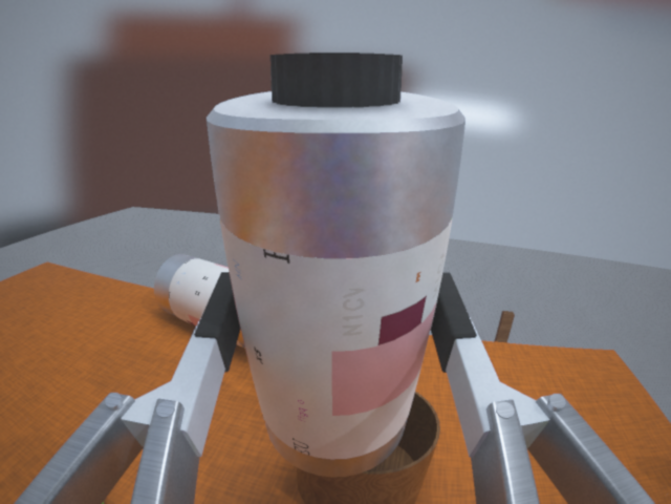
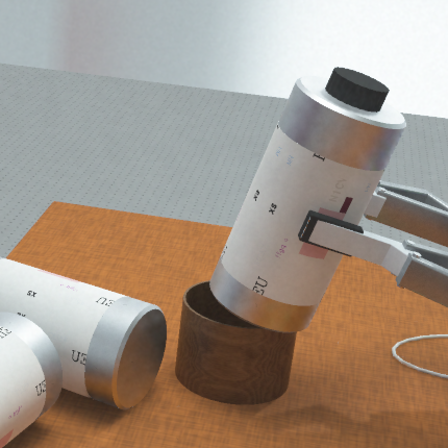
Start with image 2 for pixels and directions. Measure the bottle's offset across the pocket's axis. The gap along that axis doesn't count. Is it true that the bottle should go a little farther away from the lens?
Yes
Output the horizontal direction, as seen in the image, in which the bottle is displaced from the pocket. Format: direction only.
right
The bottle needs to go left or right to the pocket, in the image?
Left
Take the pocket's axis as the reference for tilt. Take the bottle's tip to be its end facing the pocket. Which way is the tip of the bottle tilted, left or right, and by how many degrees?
Left, 15 degrees
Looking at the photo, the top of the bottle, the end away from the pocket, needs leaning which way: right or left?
left
